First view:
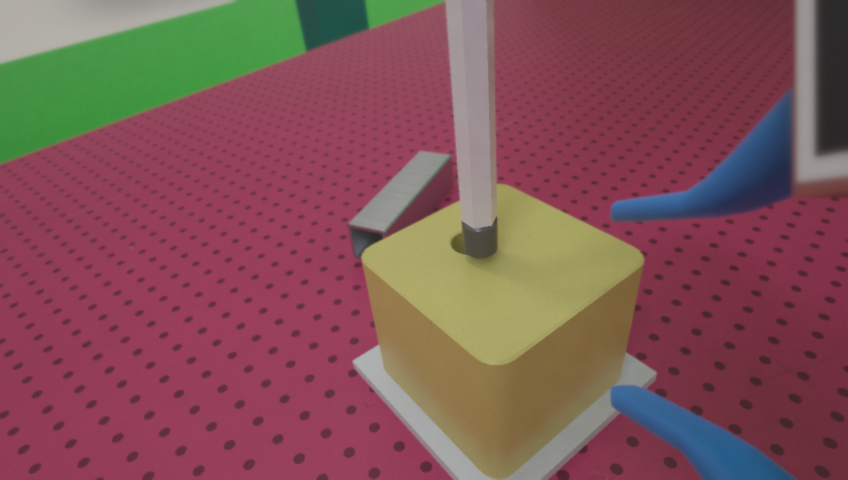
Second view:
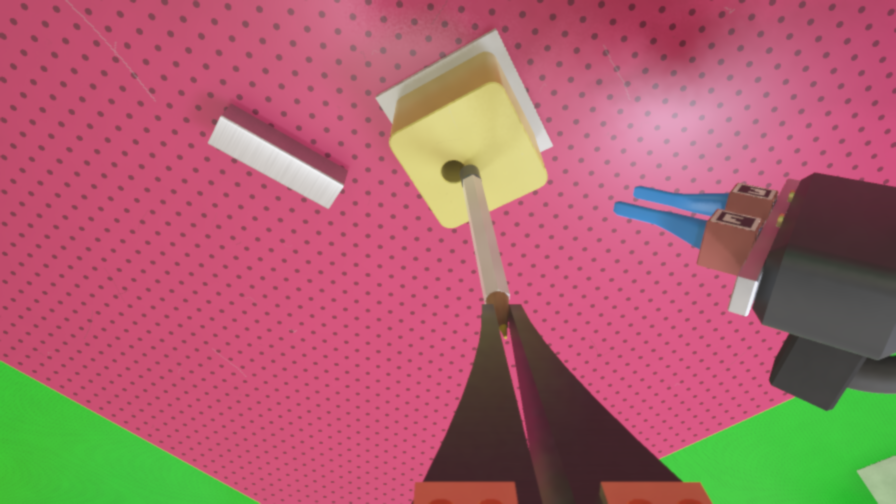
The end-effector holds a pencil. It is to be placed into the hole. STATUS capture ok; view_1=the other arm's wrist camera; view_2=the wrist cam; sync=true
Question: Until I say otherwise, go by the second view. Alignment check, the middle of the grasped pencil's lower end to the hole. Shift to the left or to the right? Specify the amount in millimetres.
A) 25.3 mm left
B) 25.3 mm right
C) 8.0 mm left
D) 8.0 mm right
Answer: C
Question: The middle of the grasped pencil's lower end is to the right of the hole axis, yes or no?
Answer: Yes
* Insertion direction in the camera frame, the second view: [-0.01, -0.57, 0.82]
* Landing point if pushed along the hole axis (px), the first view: (480, 256)
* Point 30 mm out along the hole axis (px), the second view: (454, 201)
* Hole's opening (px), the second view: (453, 171)
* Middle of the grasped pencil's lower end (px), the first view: (480, 249)
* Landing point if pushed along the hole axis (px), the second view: (469, 170)
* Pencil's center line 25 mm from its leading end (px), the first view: (477, 177)
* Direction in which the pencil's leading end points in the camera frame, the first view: [0.10, 0.76, 0.64]
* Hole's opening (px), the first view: (471, 241)
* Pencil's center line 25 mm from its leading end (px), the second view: (475, 198)
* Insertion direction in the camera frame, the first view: [0.09, 0.81, 0.59]
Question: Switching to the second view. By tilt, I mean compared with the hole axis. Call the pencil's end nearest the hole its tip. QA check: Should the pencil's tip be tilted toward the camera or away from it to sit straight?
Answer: The tip should be tilted 2° away from the camera.
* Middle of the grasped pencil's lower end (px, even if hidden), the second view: (469, 172)
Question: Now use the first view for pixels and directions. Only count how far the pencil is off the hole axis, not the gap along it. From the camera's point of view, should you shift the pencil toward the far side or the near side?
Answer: The far side
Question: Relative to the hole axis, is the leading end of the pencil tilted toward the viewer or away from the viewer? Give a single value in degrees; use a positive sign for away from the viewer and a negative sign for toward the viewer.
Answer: 4
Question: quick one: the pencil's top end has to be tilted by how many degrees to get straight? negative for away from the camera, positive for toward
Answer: -4°
